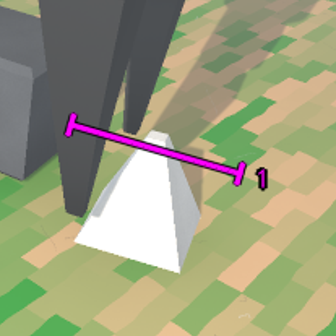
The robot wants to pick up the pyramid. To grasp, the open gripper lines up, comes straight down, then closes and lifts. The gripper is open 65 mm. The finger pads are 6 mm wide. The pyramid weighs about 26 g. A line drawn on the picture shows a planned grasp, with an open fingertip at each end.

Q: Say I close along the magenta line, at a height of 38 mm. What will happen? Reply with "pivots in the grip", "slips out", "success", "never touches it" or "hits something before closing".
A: success
